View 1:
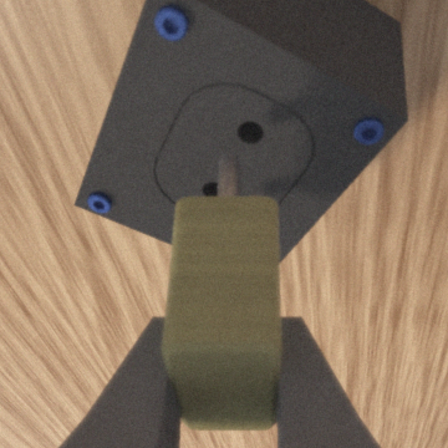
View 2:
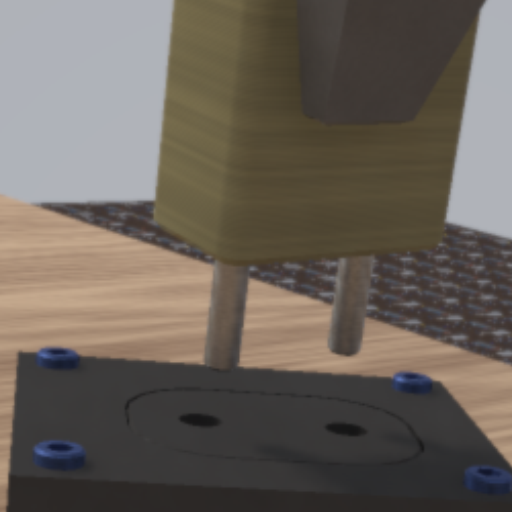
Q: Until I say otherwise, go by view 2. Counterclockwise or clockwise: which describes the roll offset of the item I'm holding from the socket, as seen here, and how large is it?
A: Counterclockwise, 27.7°.

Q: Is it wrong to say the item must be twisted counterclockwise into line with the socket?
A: Yes

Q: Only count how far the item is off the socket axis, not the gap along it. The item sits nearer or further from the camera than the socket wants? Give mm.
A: Nearer, 1 mm.

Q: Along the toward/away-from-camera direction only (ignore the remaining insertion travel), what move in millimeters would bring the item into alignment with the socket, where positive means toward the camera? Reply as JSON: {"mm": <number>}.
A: {"mm": -1}

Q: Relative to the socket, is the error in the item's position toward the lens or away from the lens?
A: Toward the lens

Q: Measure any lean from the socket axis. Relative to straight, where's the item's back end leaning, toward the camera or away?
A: It's leaning toward the camera.
